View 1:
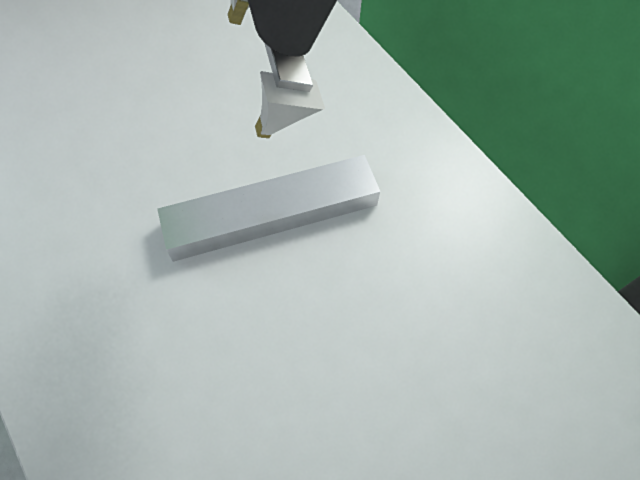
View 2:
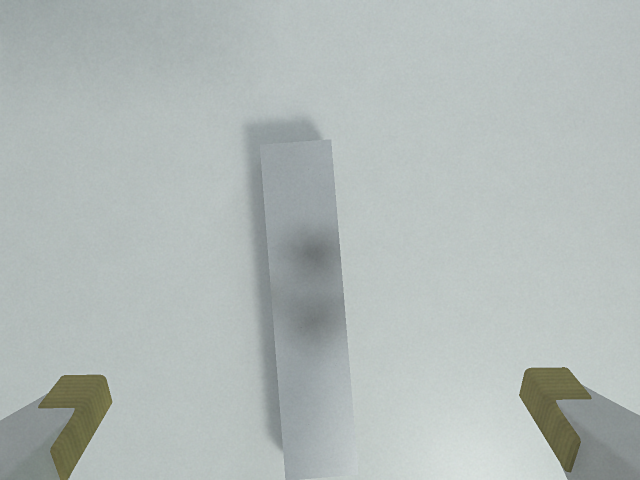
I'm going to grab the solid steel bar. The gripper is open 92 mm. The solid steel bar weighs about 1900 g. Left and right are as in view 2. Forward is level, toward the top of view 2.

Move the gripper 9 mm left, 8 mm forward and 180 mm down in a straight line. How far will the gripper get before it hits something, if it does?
All the way
